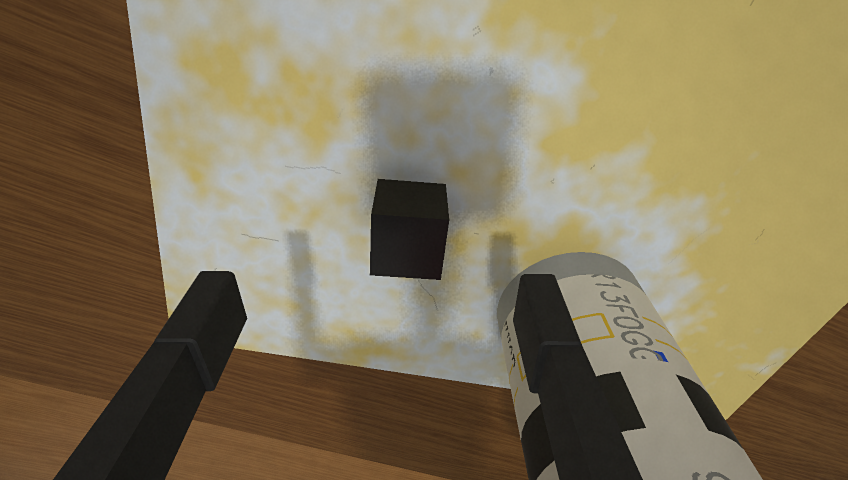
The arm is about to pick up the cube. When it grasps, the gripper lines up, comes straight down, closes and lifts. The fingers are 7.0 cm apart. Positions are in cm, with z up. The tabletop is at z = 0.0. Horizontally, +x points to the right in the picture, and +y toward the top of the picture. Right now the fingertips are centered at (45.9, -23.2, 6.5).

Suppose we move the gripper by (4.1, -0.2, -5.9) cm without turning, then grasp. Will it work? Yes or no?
No

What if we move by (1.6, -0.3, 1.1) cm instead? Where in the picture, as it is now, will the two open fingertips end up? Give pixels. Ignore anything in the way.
(297, 336) and (590, 338)

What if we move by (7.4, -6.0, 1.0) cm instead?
(512, 462) and (734, 463)

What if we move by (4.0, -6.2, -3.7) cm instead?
(408, 349) and (581, 351)

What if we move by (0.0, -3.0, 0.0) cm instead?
(265, 373) and (504, 375)
